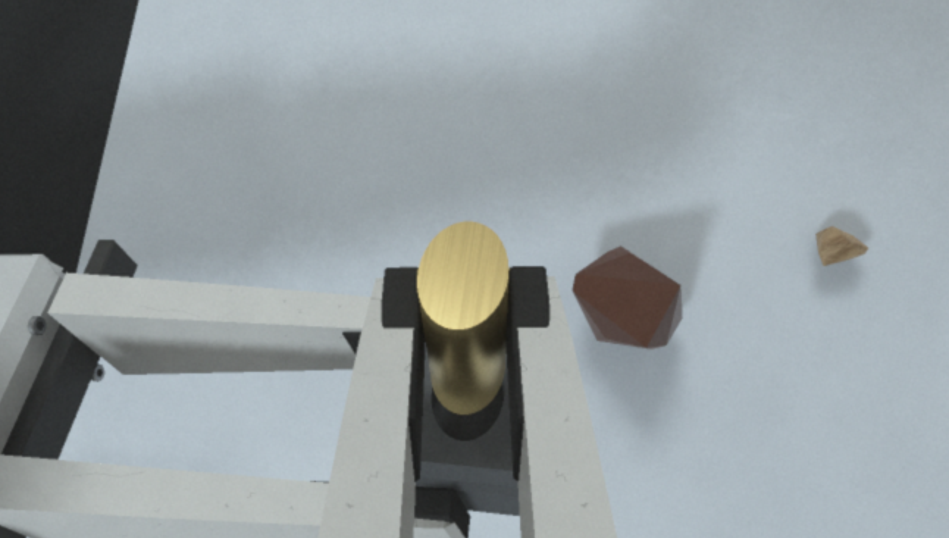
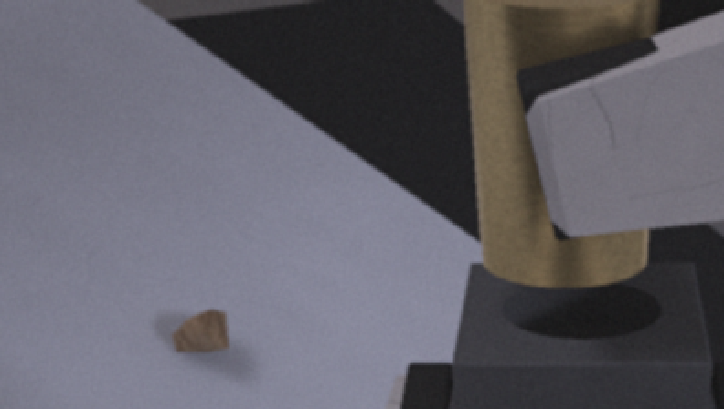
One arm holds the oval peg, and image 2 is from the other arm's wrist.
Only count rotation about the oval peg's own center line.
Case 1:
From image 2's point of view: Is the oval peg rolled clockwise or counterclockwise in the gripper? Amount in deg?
8° clockwise

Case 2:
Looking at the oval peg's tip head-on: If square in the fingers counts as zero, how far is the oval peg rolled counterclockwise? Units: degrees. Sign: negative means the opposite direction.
8

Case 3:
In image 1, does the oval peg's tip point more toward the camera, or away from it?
away

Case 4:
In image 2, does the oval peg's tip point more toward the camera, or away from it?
away
